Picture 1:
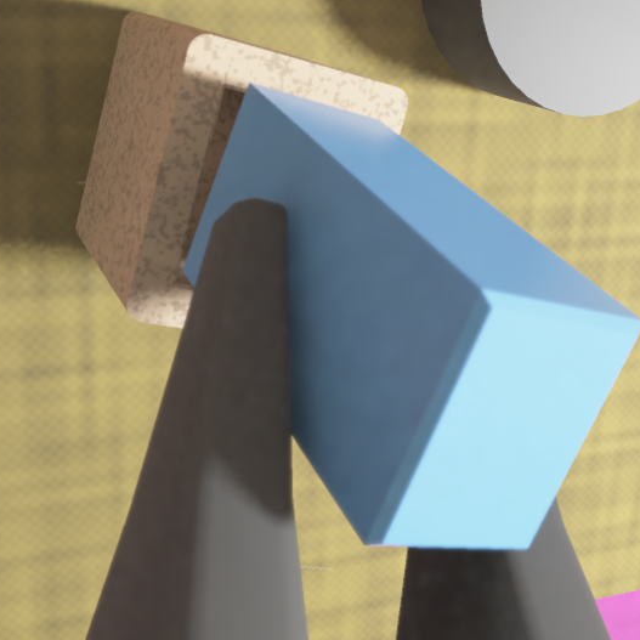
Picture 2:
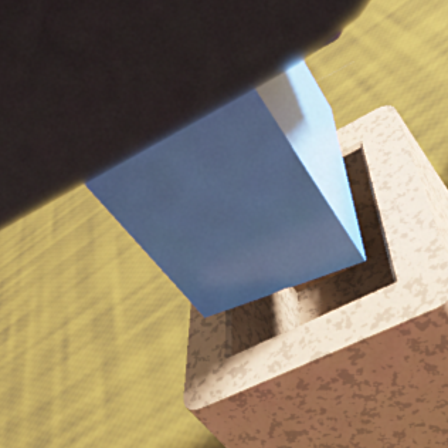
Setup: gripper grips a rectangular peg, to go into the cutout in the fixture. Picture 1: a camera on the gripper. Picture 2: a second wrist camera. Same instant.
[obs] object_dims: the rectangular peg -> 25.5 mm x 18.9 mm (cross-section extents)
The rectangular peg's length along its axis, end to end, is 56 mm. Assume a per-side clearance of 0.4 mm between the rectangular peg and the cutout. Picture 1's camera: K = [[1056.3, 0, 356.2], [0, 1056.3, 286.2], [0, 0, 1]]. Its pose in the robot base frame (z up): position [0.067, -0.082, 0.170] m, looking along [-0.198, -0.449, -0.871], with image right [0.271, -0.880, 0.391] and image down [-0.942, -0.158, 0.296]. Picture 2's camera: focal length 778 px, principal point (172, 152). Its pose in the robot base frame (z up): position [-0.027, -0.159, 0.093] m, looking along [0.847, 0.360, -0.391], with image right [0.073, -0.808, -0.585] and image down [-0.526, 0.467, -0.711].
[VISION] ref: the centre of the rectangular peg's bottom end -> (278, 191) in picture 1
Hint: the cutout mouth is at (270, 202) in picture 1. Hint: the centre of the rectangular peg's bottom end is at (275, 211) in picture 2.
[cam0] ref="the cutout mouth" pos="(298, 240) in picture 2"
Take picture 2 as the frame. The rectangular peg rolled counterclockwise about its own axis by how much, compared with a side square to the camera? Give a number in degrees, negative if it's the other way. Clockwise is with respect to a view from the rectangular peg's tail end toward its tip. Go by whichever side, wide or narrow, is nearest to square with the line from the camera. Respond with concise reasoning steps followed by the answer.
Across its tip, its midline runs from (213, 235) to (341, 185)
Square to the camera, that would run from (218, 251) to (334, 170)
So it's rolled about 20° clockwise
Answer: -20
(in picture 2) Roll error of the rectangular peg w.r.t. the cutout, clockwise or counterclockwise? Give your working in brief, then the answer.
Across its tip, its midline runs from (213, 235) to (341, 185)
Matched to the cutout, that would run from (213, 237) to (341, 183)
So it's rolled about 2° clockwise
Answer: Clockwise
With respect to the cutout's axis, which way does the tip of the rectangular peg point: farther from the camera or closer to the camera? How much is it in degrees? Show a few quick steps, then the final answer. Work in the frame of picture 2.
Tip at (275, 211)
10 mm back along its center line: (236, 156)
If it were straight, that would be at (229, 151)
The difference has a component of 7.1 px closer to the camera
At about 3.86 px/mm, that's 7.1 / 3.86 = 1.8 mm
Its tail end leans asin(1.8 / 10) = 10° that way, so its tip points farther from the camera
Answer: 10 deg farther
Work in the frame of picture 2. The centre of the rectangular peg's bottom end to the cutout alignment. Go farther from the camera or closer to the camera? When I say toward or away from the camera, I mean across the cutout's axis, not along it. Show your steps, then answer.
Picture 2: tip at (275, 211), cutout at (298, 240)
Picture 1: tip at (278, 191), cutout at (270, 202)
Let g be the gap along the axis, d the offset away from picture 2's camera, and s the offset to the right in picture 2
s ≈ 0.0 mm
In picture 2 it looks 4.4 mm out along the axis: 0.83 g + 0.56 d = 4.4
In picture 1 it looks 0.0 mm out along the axis: 0.39 g - 0.61 d + 0.69 s = 0.0
Solving: g = 3.7 mm, d = 2.4 mm
Answer: Closer
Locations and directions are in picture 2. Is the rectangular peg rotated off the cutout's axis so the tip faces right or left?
Left
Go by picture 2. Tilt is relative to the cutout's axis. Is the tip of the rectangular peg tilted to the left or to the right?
The tip is tilted to the left.
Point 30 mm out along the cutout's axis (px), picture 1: (360, 265)
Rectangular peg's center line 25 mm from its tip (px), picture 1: (361, 279)
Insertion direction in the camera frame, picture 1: [-0.39, -0.30, 0.87]
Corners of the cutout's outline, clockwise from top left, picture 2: (231, 211), (358, 144), (392, 280), (228, 354)
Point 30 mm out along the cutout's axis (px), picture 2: (147, 47)
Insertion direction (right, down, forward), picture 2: [0.59, 0.71, 0.39]
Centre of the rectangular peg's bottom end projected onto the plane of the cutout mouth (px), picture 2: (292, 232)
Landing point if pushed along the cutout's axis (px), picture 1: (269, 185)
